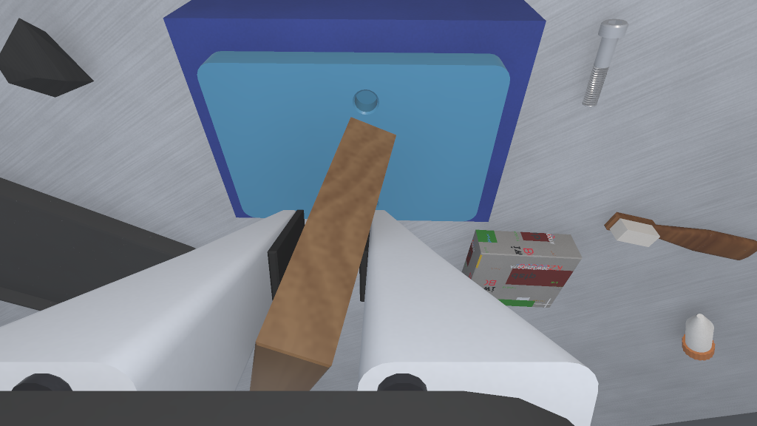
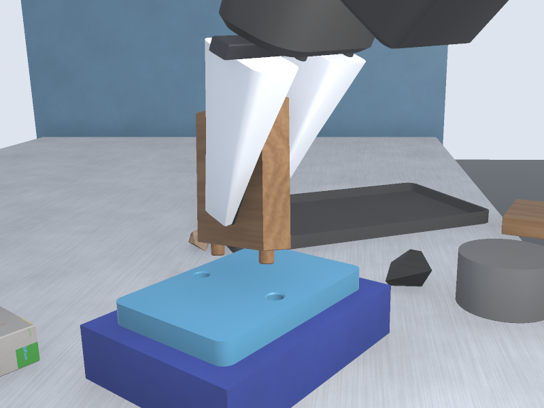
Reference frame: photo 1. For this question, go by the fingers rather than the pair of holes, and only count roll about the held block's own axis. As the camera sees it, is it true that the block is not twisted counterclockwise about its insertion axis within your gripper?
Yes
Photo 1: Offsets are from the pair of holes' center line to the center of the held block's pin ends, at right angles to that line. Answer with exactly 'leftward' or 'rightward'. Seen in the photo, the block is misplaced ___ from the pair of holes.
leftward
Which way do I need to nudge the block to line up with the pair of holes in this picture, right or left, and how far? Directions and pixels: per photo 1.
Right, 4.7 mm
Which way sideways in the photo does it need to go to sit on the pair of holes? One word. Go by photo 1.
right
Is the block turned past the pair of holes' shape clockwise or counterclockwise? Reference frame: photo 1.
clockwise
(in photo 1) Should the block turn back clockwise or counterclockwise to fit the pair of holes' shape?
counterclockwise
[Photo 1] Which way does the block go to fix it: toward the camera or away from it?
Toward the camera, 1.7 mm.
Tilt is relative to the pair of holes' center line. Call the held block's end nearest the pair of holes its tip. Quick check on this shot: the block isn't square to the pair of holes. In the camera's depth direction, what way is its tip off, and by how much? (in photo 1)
Toward the camera, 9.2°
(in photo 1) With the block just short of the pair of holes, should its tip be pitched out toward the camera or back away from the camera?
Back away from the camera
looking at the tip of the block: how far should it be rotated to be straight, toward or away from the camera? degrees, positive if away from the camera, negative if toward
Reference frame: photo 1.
+9.2°
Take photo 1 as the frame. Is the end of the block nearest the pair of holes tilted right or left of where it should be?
right
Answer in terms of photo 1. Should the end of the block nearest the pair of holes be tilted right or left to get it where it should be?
left
